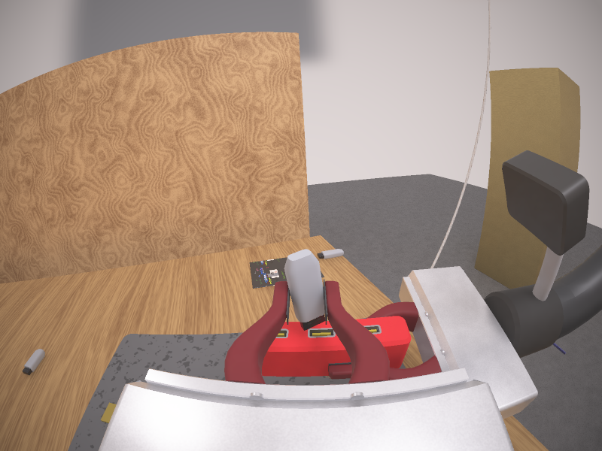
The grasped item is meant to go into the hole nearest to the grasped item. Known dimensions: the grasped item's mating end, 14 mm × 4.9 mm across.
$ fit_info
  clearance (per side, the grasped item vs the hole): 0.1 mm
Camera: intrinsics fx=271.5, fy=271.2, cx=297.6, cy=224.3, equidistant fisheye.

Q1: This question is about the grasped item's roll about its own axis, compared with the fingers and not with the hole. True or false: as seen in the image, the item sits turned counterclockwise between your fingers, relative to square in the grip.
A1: True

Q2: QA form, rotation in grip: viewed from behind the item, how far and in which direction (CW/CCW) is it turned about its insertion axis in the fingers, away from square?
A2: 27° CCW

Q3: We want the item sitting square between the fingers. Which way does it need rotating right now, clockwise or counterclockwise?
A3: It needs rotating clockwise, by 27°.

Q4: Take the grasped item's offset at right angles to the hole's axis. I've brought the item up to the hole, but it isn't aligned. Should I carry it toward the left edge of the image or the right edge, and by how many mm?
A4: The right edge, 4.8 mm

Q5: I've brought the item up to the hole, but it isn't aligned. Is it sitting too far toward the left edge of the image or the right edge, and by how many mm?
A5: The left edge, 4.8 mm

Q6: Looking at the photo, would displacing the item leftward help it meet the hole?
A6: No

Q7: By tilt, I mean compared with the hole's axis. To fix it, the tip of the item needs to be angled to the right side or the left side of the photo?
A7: It needs to be angled to the left side.

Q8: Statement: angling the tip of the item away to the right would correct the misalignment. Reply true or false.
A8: false

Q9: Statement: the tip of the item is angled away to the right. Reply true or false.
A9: true

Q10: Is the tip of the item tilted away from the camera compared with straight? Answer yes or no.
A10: no

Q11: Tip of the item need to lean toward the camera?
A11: No

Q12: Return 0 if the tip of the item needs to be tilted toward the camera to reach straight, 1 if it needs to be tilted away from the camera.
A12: 1

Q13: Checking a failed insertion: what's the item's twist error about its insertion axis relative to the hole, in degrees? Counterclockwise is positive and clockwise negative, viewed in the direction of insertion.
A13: 27°

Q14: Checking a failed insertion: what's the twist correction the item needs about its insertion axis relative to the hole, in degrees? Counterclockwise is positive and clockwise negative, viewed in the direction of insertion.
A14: -27°

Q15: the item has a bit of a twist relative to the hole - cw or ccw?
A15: ccw
